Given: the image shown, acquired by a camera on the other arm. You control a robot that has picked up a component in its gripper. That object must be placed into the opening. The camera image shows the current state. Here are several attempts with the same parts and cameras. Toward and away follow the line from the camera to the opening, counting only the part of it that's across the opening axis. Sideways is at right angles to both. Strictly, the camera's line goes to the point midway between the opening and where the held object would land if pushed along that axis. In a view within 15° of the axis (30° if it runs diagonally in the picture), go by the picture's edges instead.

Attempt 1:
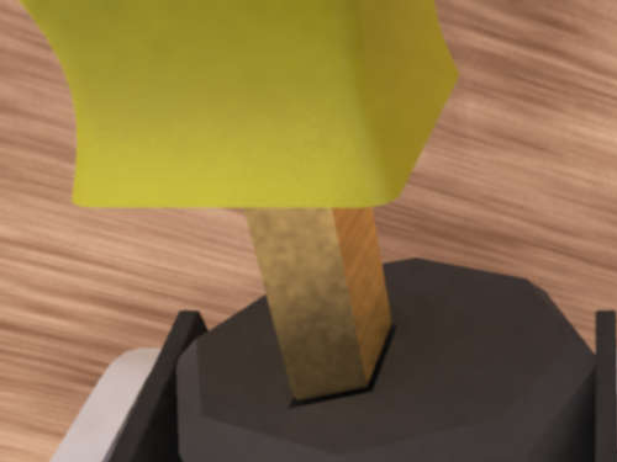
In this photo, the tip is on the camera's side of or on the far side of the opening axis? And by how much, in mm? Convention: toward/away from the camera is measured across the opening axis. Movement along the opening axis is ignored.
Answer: 0.0 mm

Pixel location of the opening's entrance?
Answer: (350, 356)

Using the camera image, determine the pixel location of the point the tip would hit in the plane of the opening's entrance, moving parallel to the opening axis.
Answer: (350, 356)

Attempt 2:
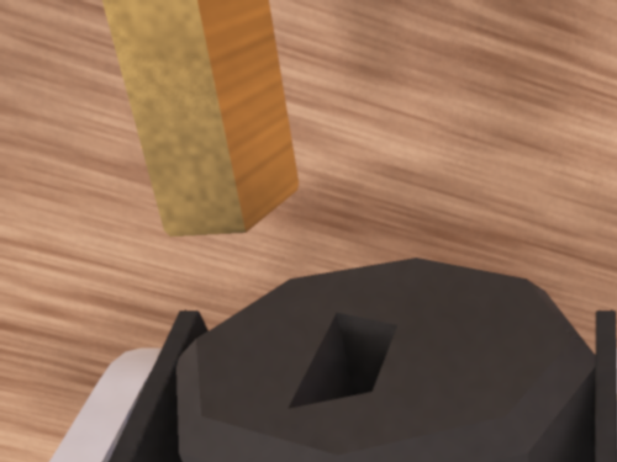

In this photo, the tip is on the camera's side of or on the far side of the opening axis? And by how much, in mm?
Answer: 7.0 mm to the far side

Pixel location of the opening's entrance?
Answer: (350, 356)

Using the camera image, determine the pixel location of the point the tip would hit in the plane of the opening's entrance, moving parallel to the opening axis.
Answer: (276, 330)

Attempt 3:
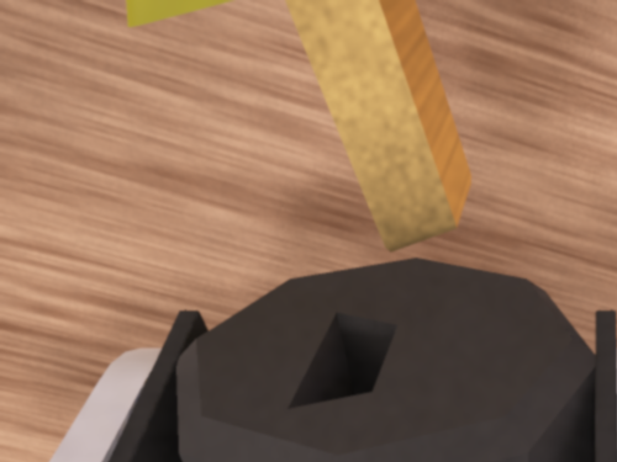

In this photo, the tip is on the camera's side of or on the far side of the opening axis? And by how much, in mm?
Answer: 2.8 mm to the far side

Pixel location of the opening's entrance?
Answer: (350, 356)

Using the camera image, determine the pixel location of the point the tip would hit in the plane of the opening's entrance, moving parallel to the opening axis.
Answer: (449, 327)

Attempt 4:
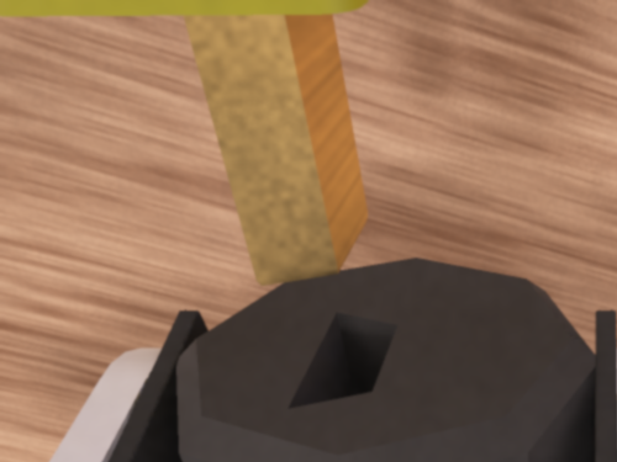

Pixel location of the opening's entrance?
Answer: (350, 356)

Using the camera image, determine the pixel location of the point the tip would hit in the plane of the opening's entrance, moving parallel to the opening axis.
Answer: (345, 356)

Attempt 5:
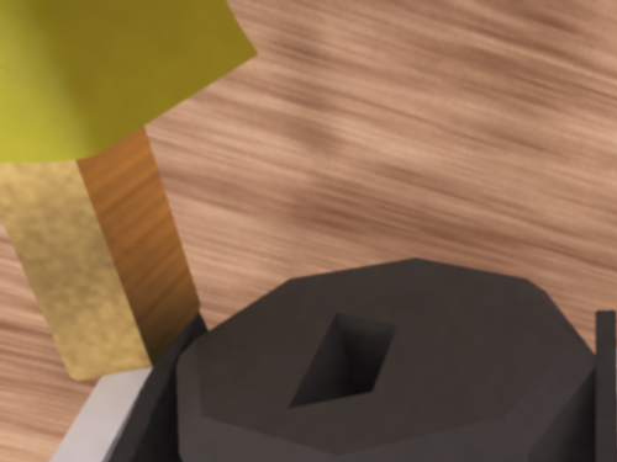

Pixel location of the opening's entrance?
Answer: (350, 356)

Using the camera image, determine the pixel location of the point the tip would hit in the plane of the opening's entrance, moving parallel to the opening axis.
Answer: (155, 358)

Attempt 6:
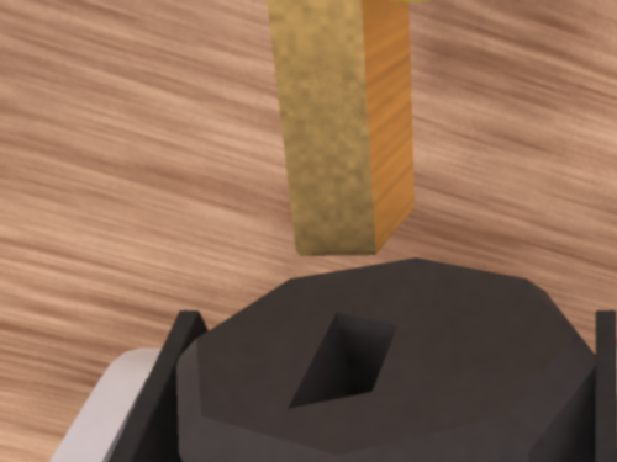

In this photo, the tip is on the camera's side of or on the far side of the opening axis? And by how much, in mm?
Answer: 1.6 mm to the far side

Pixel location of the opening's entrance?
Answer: (350, 356)

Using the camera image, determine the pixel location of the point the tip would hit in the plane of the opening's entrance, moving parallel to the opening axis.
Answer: (384, 341)

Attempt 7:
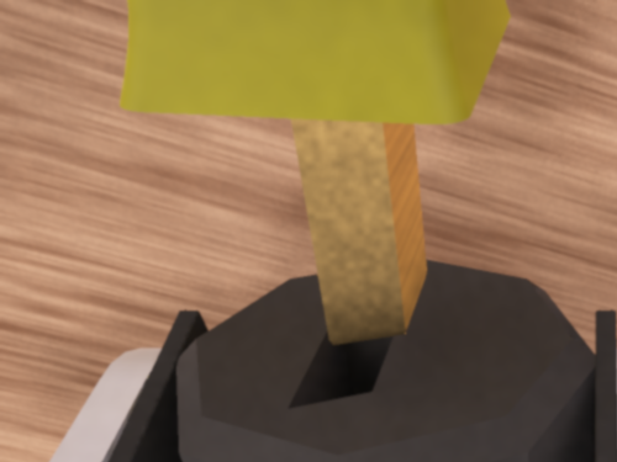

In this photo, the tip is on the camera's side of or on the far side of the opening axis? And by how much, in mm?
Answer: 1.1 mm to the camera's side

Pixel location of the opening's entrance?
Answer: (350, 356)

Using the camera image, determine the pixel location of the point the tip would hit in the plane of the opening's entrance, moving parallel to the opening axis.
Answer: (394, 356)

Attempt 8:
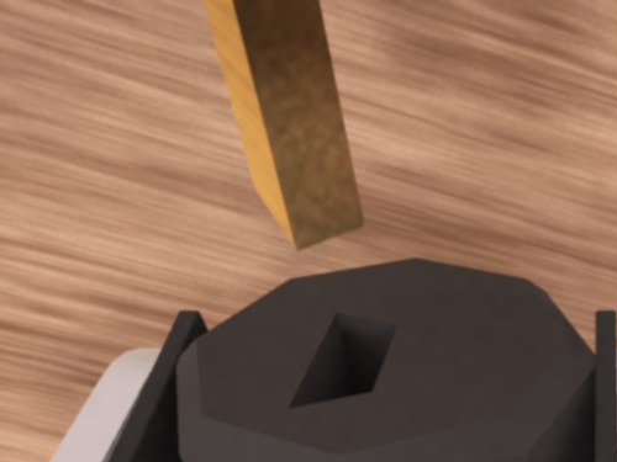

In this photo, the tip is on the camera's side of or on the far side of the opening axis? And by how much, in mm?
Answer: 1.7 mm to the camera's side

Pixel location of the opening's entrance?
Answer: (350, 356)

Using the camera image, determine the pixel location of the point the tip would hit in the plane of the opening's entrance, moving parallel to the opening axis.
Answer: (344, 368)
